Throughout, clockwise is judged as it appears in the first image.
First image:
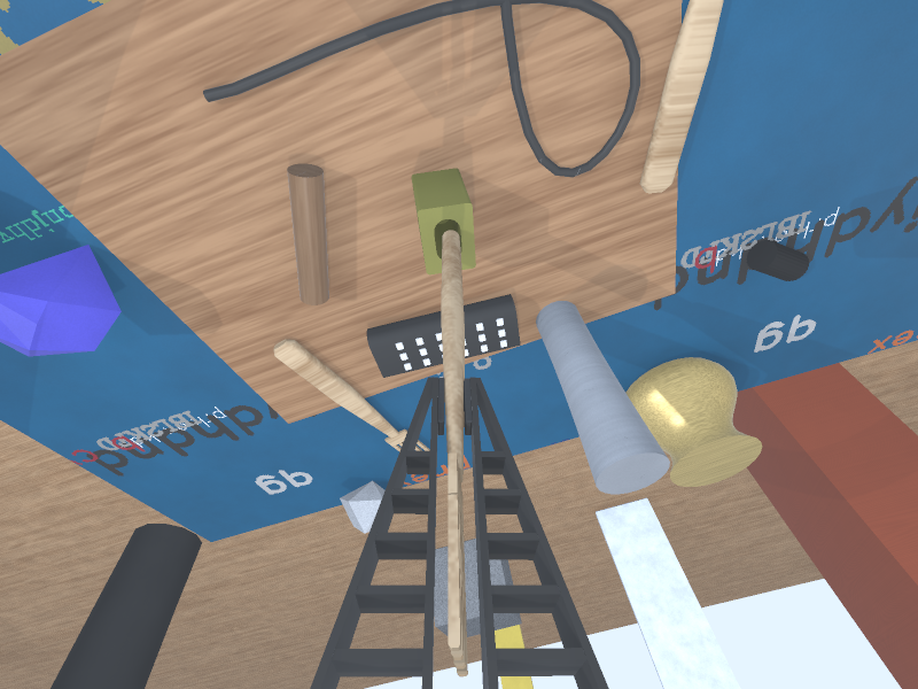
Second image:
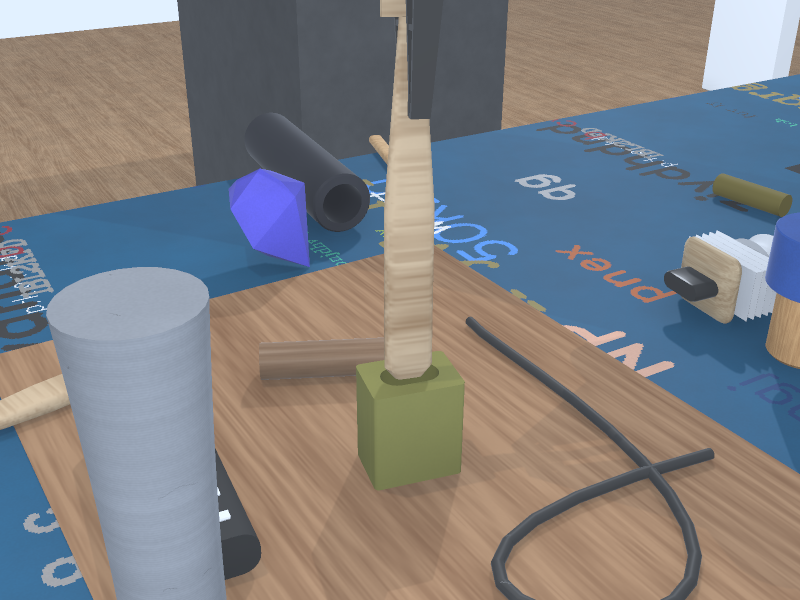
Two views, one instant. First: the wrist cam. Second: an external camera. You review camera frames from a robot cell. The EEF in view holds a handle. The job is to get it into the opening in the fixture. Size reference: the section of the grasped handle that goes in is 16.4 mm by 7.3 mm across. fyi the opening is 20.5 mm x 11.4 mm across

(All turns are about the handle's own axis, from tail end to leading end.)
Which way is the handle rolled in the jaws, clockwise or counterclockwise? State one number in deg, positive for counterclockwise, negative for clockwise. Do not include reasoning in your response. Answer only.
+7
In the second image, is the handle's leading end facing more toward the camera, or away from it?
Away
